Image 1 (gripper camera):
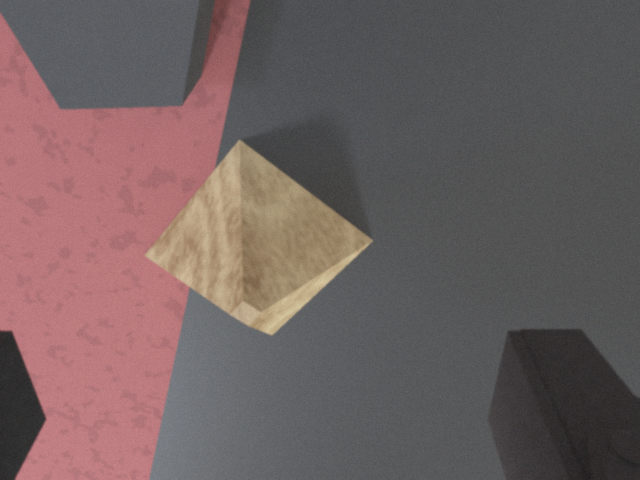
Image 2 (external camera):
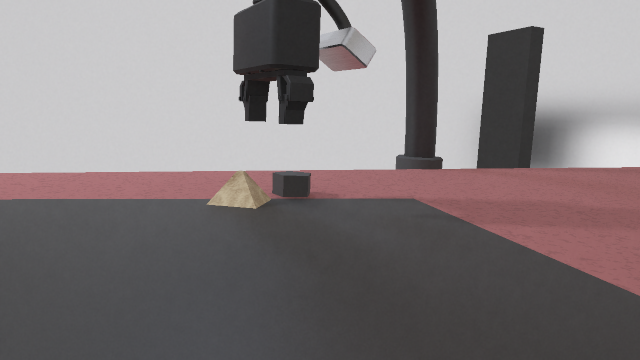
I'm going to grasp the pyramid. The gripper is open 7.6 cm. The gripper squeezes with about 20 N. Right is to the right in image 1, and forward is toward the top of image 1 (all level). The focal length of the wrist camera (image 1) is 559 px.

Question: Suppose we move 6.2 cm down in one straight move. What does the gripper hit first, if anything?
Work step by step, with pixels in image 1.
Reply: Path of the gripper's tip: (263, 376) to (285, 198)
Height above the table: 8.3 cm to 2.1 cm
Nothing is in the way.
Answer: Nothing

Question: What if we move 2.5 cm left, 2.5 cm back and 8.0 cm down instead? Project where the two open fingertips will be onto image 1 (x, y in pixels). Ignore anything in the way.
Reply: (88, 244) and (334, 243)

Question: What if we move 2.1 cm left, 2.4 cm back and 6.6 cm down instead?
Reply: (82, 267) and (347, 267)
